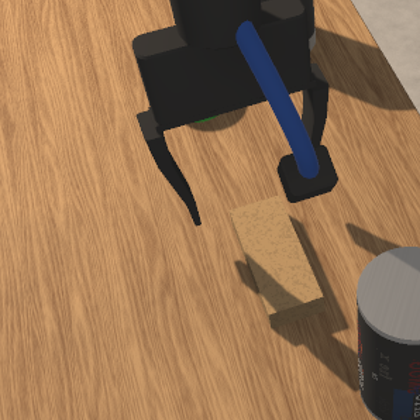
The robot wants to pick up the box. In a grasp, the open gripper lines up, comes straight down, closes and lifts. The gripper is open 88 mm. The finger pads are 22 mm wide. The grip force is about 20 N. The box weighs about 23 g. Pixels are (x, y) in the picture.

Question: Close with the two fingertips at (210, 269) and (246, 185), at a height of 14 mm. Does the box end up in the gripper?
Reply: No
